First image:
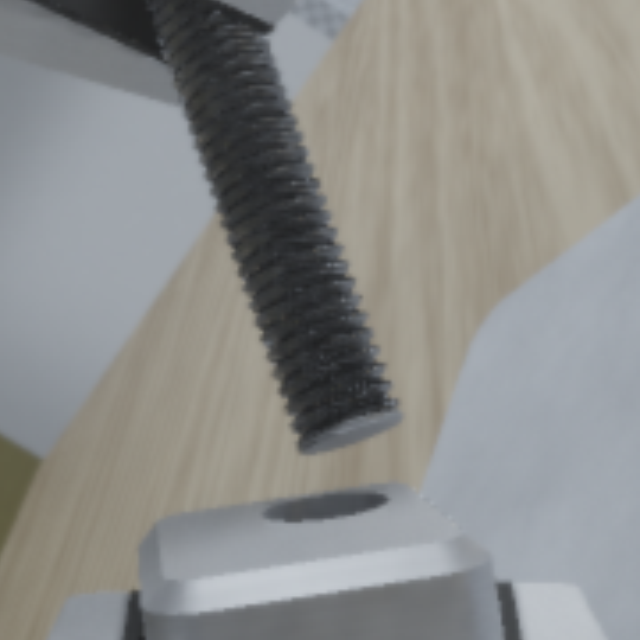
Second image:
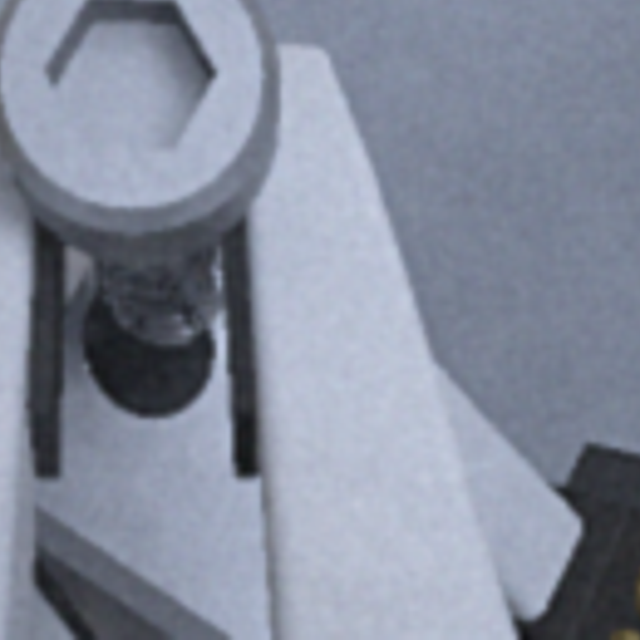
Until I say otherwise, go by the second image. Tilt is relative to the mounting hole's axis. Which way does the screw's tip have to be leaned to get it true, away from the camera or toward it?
Toward

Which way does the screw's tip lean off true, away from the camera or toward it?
Away

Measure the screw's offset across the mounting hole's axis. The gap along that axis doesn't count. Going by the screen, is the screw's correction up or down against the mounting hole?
The correction is down on the screen.

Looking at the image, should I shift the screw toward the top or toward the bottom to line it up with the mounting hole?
Shift it toward the bottom of the image.

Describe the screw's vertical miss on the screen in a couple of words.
Too far up

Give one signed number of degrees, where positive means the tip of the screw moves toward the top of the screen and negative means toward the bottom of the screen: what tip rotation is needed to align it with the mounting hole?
9

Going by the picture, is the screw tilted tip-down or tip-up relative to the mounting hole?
tip-down

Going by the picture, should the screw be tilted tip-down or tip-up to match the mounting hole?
tip-up

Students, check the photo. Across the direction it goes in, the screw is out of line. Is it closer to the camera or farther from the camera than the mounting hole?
Farther

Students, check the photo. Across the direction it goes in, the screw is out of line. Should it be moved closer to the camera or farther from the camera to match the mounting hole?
Closer

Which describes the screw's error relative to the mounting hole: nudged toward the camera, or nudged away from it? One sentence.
It's nudged away from the camera.
